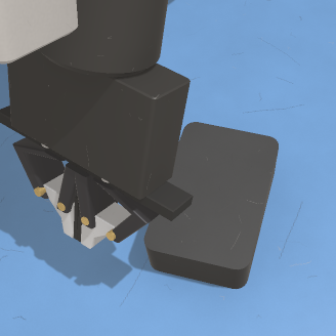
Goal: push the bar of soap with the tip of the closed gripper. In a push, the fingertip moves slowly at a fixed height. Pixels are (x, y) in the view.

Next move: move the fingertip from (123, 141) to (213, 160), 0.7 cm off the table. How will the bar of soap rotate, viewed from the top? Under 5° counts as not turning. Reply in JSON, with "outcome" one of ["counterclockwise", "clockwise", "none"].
{"outcome": "clockwise"}
